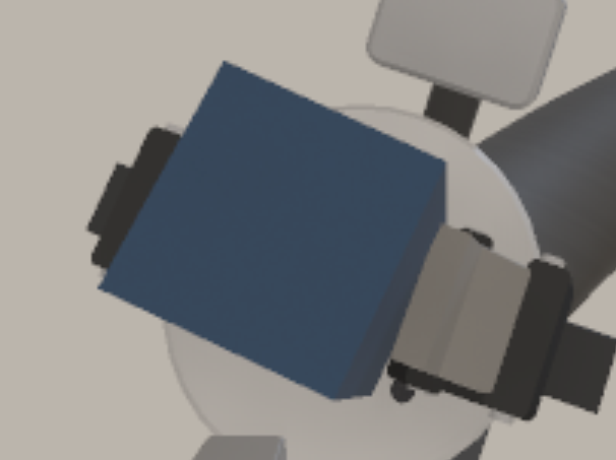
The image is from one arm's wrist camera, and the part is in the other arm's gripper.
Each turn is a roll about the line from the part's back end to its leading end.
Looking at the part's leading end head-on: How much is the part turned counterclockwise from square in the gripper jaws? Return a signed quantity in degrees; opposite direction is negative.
-5
